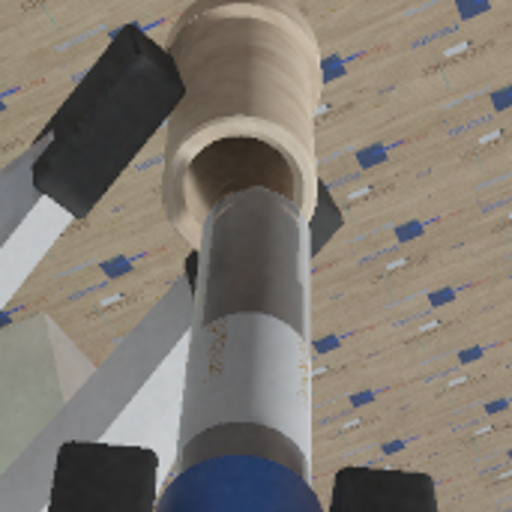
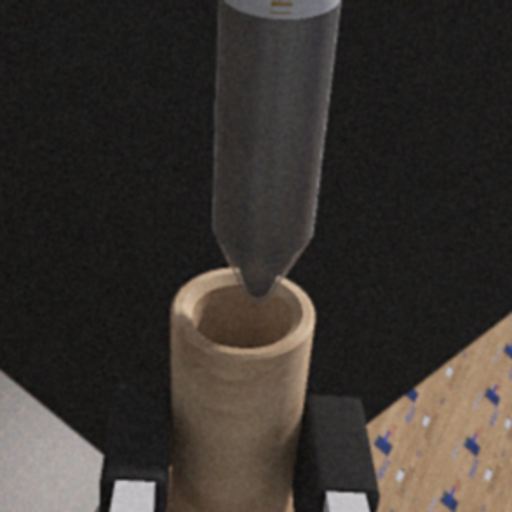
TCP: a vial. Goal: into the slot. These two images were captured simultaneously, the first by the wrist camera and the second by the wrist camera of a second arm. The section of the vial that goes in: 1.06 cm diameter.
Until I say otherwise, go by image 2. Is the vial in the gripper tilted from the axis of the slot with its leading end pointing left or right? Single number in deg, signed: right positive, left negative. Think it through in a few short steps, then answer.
Leading end at (257,296)
30 mm back along its center line: (276,38)
If it were straight, that would be at (277,33)
The difference has a component of 1.2 px left
At about 11.13 px/mm, that's 1.2 / 11.13 = 0.1 mm
Its tail end leans asin(0.1 / 30) = 0° that way
Final answer: 0

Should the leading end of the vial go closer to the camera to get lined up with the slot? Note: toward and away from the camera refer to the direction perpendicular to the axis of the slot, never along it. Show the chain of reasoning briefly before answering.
Image 2: leading end at (257,296), slot at (242,309)
Image 1: leading end at (258,197), slot at (238,192)
Let g be the gap along the axis, d the offset away from image 2's camera, and s the offset to the right in image 2
s ≈ 1.5 mm
In image 2 it looks 1.5 mm out along the axis: 0.78 g + 0.63 d - 0.01 s = 1.5
In image 1 it looks 0.5 mm out along the axis: 0.4 g - 0.67 d + 0.63 s = 0.5
Solving: g = 0.9 mm, d = 1.2 mm
Final answer: yes
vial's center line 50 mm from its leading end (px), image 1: (242,469)
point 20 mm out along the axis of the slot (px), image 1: (237,279)
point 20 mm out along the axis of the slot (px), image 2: (253,148)
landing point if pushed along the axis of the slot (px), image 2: (256,303)
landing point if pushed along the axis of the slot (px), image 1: (258,193)

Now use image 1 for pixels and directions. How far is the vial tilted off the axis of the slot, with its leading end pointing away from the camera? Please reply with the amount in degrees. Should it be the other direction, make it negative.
-1
